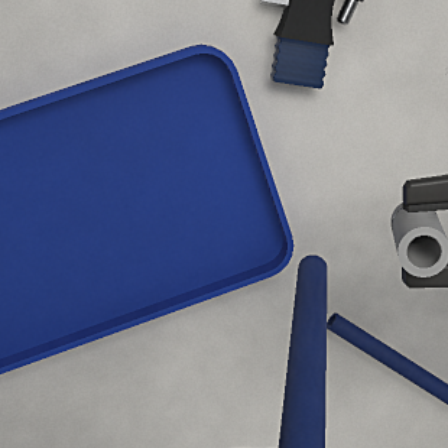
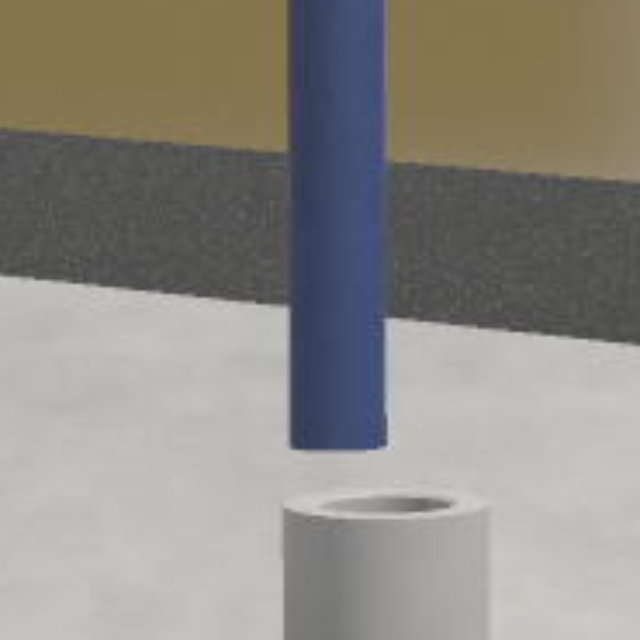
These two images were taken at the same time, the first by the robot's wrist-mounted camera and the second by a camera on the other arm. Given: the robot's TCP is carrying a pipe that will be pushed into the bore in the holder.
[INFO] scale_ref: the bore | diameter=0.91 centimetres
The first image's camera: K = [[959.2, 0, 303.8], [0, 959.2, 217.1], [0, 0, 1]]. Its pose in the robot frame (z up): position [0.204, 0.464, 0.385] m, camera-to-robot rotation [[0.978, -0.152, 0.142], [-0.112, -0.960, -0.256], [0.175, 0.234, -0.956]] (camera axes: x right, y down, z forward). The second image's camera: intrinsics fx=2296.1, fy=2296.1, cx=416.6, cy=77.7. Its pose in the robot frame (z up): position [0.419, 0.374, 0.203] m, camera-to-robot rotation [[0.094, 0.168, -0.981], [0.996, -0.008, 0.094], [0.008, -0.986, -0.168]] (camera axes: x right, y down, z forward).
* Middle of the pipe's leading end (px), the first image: [312, 268]
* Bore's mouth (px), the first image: [424, 252]
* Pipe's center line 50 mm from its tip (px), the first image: [308, 339]
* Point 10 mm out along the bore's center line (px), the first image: [427, 263]
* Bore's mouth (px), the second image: [386, 502]
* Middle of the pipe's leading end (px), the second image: [337, 445]
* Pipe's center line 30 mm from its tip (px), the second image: [336, 75]
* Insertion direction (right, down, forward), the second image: [0.01, 1.00, -0.03]
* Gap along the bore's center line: 0 mm
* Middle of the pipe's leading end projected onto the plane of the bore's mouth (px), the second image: [337, 447]
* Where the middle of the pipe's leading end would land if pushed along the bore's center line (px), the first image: [312, 268]

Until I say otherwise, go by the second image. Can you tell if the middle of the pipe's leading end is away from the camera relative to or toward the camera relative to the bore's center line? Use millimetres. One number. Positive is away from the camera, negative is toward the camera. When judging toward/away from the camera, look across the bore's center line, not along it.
30

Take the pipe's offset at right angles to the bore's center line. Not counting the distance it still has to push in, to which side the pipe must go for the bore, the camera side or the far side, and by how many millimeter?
To the camera side, 30 mm.

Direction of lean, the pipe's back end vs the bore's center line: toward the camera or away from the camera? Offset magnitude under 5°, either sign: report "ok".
ok
